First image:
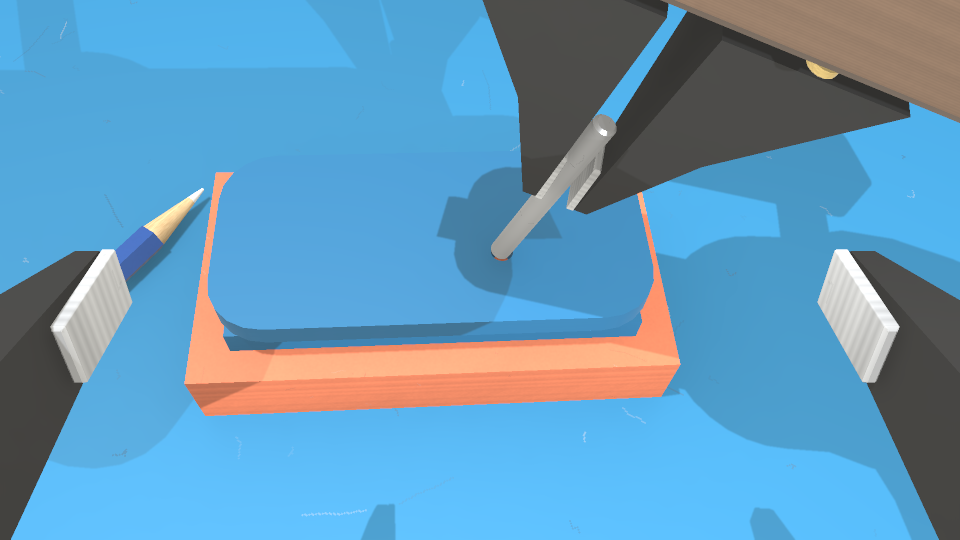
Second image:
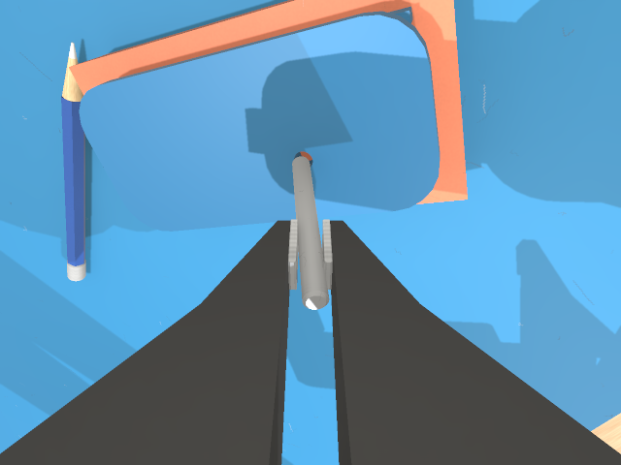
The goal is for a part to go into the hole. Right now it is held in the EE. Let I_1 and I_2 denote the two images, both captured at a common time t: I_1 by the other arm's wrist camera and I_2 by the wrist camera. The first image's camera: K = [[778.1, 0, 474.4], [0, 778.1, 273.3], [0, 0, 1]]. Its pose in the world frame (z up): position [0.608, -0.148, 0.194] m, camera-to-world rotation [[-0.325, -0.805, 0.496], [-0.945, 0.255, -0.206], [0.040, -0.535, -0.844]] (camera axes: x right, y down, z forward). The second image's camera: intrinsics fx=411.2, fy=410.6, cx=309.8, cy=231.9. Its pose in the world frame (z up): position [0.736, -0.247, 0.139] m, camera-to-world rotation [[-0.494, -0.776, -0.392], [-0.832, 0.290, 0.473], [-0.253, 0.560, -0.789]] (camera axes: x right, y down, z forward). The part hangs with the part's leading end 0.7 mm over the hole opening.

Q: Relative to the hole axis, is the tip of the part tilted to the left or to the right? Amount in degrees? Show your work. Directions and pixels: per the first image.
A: Tip at (499, 251)
50 mm back along its center line: (595, 137)
If it were straight, that would be at (516, 106)
The difference has a component of 81.6 px to the right
At about 5.17 px/mm, that's 81.6 / 5.17 = 15.8 mm
Its back end leans asin(15.8 / 50) = 18° that way, so its tip points to the left
Answer: 18° left
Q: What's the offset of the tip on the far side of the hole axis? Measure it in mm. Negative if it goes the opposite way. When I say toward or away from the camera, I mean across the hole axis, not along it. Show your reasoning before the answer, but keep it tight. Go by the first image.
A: The first image: tip at (499, 251), hole at (501, 251)
The second image: tip at (300, 163), hole at (303, 160)
Let g be the gap along the axis, d the offset away from the first image's camera, and s the offset to the right in the first image
s ≈ -0.6 mm
In the first image it looks 0.0 mm out along the axis: 0.56 g + 0.83 d = 0.0
In the second image it looks 1.0 mm out along the axis: 0.49 g - 0.72 d - 0.49 s = 1.0
Solving: g = 0.7 mm, d = -0.5 mm
Answer: -0.5
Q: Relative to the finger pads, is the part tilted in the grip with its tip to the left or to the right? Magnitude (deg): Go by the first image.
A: 4° left
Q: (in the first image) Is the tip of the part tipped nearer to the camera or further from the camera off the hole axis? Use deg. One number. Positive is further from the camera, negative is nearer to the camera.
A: +4
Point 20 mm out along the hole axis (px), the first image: (508, 202)
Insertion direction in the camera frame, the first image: [-0.04, 0.54, 0.84]
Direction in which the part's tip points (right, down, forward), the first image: [-0.34, 0.42, 0.84]
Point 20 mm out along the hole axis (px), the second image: (282, 194)
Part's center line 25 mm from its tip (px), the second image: (306, 211)
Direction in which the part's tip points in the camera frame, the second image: [-0.07, -0.60, 0.79]
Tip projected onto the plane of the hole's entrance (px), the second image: (301, 162)
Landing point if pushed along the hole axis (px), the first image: (499, 252)
